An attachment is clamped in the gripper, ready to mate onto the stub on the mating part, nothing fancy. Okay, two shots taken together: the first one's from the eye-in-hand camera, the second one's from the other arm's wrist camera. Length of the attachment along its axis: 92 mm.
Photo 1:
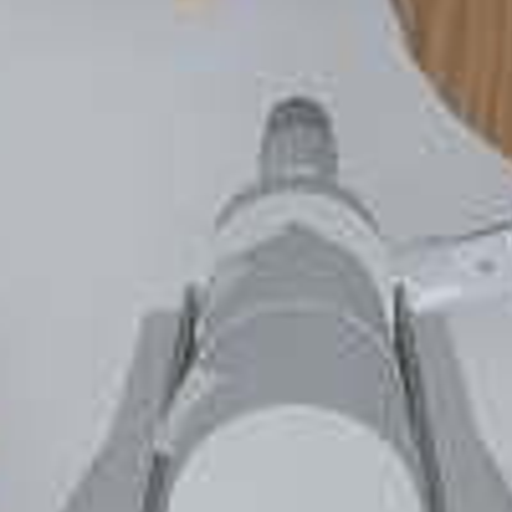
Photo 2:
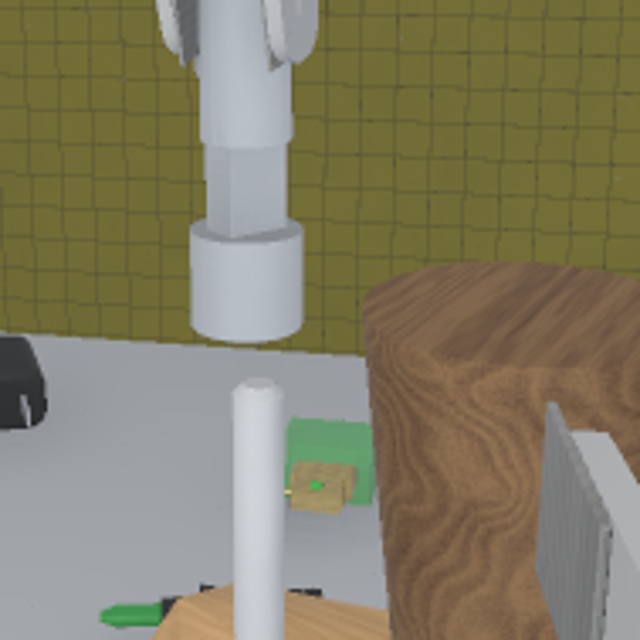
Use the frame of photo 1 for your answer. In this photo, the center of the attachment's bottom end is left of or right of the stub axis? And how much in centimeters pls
left, 0.04 cm
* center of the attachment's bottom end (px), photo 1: [295, 258]
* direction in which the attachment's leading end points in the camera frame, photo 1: [0.03, -0.09, 1.00]
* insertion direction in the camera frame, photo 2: [0.01, 0.96, 0.29]
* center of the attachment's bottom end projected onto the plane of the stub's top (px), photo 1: [295, 241]
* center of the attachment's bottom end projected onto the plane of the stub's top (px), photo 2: [247, 390]
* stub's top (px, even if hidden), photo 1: [299, 208]
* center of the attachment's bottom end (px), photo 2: [246, 324]
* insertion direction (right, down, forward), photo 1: [0.03, -0.09, 1.00]
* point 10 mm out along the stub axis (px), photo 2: [258, 334]
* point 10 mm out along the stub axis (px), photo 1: [299, 219]
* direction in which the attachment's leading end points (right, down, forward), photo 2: [0.01, 0.96, 0.29]
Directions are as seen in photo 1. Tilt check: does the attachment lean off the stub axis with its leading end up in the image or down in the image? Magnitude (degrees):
0 degrees
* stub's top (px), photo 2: [258, 383]
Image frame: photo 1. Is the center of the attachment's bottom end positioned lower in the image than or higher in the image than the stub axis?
lower
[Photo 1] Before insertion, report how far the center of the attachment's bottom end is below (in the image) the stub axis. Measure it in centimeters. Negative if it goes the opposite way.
0.43
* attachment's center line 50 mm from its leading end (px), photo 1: [295, 356]
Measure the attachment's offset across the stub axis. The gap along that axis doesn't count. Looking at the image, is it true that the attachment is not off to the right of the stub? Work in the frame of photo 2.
Yes
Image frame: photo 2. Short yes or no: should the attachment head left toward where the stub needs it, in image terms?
No
